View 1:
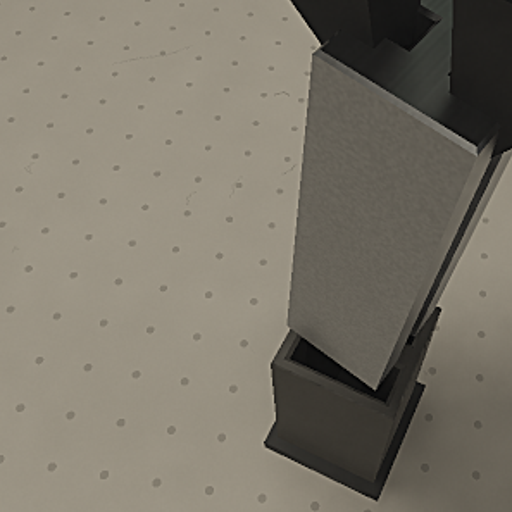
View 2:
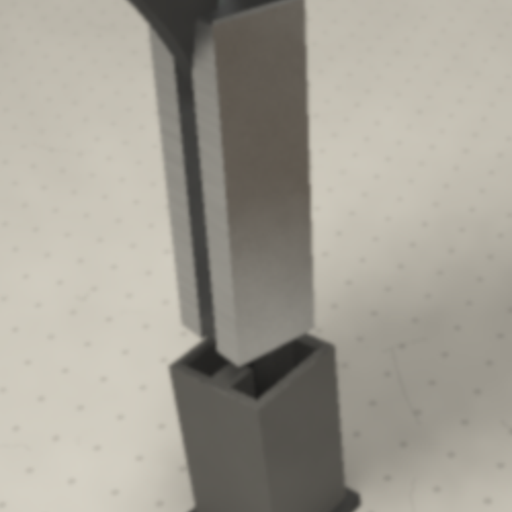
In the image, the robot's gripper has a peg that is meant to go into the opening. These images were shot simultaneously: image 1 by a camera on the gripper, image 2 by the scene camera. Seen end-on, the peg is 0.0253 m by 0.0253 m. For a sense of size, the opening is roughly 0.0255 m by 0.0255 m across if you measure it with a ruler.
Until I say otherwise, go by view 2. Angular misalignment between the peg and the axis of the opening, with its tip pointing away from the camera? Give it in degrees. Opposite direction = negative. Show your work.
Tip at [248, 328]
50 mm back along its center line: [235, 157]
If it were straight, that would be at [226, 162]
The difference has a component of 4.4 px away from the camera
At about 2.02 px/mm, that's 4.4 / 2.02 = 2.2 mm
Its back end leans asin(2.2 / 50) = 3° that way, so its tip points toward the camera
Answer: -3

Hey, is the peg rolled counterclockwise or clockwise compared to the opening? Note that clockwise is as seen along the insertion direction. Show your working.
Across its tip, its midline runs from [211, 346] to [282, 311]
Matched to the opening, that would run from [217, 349] to [276, 308]
So it's rolled about 11° clockwise
Answer: Clockwise

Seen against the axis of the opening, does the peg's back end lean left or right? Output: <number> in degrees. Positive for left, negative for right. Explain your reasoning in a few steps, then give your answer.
Tip at [248, 328]
50 mm back along its center line: [235, 157]
If it were straight, that would be at [226, 162]
The difference has a component of 10.3 px right
At about 4.18 px/mm, that's 10.3 / 4.18 = 2.5 mm
Its back end leans asin(2.5 / 50) = 3° that way, so its tip points left
Answer: -3

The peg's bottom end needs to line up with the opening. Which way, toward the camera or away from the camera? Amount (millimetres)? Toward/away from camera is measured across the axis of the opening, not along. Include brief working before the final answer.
View 2: tip at [248, 328], opening at [251, 354]
View 1: tip at [361, 318], opening at [359, 334]
Let g be the gap along the axis, d the offset away from view 2's camera, and s the offset to the right in view 2
s ≈ -0.1 mm
In view 2 it looks 7.0 mm out along the axis: 0.78 g + 0.62 d = 7.0
In view 1 it looks 0.0 mm across the axis (right is positive): 0.87 d + 0.49 s = 0.0
Solving: g = 8.9 mm, d = 0.1 mm
Answer: Toward, 0.1 mm
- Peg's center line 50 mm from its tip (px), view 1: [396, 205]
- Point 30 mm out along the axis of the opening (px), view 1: [368, 275]
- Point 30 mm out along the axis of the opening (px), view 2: [239, 262]
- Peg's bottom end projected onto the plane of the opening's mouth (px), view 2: [251, 354]
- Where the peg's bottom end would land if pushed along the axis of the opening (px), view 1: [359, 334]

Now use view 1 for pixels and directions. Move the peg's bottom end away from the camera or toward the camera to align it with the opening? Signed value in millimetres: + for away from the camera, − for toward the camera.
-0.1
